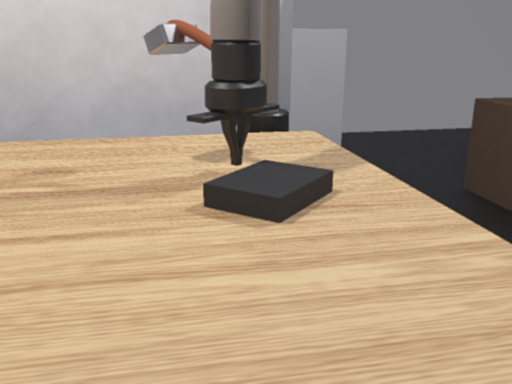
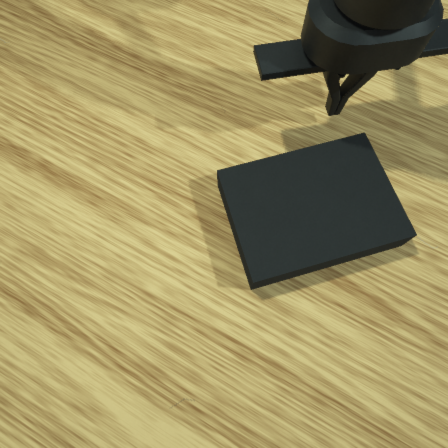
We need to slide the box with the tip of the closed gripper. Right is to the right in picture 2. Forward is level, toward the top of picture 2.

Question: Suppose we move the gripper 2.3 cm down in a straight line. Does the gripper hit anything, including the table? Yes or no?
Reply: Yes
